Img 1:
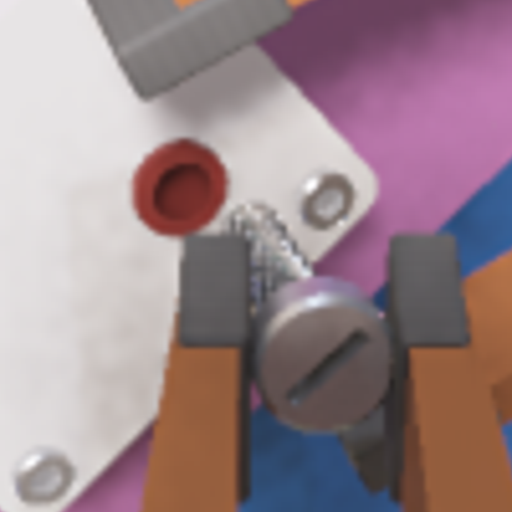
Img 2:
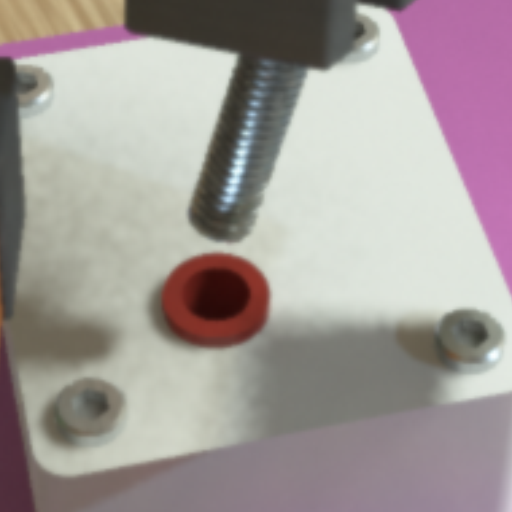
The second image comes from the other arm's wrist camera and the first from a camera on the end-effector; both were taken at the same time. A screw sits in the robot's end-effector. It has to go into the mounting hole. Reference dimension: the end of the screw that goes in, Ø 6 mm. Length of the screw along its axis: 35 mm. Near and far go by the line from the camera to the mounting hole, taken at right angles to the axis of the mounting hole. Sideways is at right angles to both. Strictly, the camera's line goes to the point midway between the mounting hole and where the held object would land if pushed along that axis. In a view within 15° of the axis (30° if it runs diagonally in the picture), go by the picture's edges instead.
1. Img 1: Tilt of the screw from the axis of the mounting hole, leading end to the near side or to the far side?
far side
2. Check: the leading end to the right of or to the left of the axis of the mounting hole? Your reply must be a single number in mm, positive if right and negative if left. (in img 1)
2.3
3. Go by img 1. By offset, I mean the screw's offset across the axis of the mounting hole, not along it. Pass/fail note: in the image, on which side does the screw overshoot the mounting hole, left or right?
Right
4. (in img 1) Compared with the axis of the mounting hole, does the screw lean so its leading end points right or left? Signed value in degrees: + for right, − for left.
5
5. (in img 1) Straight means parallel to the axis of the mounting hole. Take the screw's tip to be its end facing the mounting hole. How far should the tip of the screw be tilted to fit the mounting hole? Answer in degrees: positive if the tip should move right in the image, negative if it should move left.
-5°
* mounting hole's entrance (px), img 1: (182, 192)
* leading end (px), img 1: (251, 230)
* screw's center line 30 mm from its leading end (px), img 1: (314, 342)
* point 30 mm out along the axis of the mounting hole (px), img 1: (315, 334)
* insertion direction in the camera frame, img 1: [-0.41, -0.41, 0.82]
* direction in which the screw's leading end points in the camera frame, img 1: [-0.17, -0.28, 0.94]
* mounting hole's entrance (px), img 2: (216, 294)
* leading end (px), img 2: (219, 221)
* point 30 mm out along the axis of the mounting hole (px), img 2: (211, 55)
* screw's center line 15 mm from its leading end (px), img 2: (265, 84)
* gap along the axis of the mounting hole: 12.5 mm
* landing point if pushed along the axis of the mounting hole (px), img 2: (220, 313)
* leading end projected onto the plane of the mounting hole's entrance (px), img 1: (200, 176)
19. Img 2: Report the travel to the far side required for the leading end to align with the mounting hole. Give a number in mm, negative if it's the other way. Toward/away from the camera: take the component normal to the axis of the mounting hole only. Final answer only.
2.2
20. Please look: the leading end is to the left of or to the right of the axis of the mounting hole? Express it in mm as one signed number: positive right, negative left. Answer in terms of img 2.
0.4
